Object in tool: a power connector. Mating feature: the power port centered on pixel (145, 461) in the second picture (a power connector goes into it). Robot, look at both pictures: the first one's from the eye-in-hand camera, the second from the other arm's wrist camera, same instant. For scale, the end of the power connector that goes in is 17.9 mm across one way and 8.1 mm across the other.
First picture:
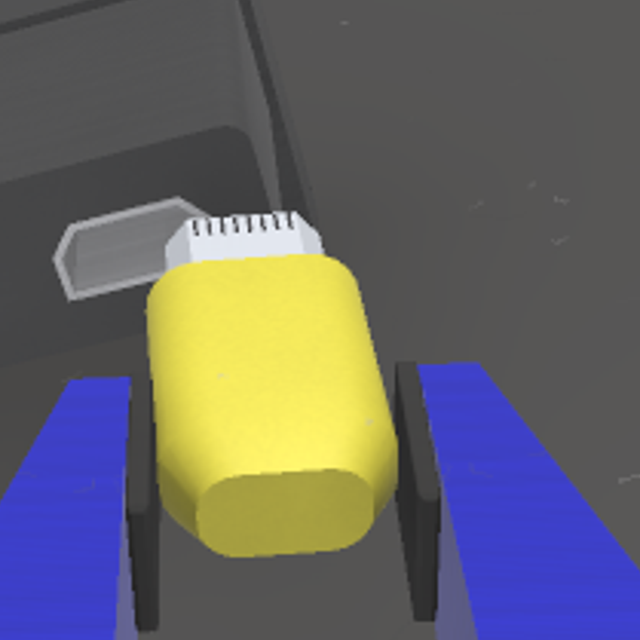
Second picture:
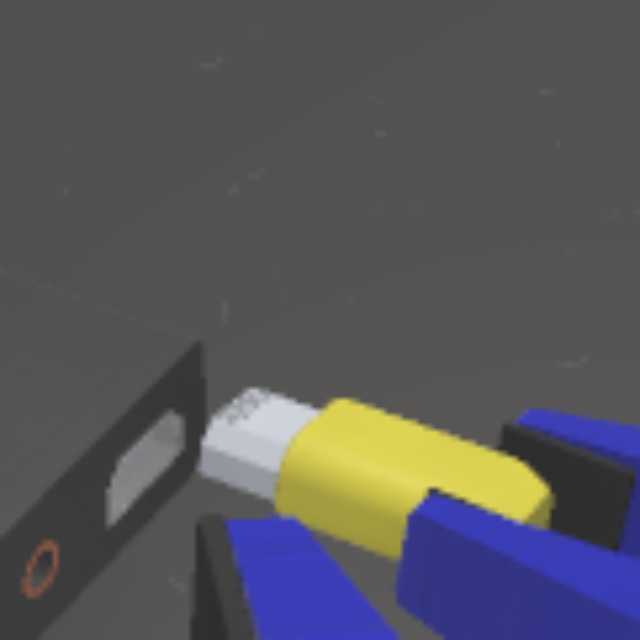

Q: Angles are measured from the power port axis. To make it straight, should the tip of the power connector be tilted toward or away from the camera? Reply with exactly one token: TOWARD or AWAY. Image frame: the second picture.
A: AWAY

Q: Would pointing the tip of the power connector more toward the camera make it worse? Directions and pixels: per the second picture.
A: Yes

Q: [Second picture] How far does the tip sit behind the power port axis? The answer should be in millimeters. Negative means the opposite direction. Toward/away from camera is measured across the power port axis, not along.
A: +8.9

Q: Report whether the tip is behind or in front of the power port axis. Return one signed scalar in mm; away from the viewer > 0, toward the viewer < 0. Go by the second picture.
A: +8.9

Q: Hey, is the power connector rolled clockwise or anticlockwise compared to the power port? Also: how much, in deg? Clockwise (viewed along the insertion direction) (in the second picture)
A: 13 degrees clockwise

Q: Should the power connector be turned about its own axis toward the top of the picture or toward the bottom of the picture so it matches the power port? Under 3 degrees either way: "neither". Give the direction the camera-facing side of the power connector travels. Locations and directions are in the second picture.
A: down

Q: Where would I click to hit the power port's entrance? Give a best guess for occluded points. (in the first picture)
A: (135, 246)

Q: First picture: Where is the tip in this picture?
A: (242, 245)

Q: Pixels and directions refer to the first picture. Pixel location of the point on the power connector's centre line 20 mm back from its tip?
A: (257, 341)

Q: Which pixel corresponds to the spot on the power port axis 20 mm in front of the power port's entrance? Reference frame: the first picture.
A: (134, 339)

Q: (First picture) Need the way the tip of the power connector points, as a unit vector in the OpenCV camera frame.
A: [-0.05, -0.57, 0.82]

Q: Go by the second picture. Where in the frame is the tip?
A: (228, 425)

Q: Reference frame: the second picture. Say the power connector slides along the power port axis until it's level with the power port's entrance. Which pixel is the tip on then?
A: (191, 411)

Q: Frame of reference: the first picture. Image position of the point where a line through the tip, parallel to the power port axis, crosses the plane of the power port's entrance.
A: (239, 217)

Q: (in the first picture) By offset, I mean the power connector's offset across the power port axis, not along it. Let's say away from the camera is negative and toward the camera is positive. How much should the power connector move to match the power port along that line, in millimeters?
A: -3.5 mm
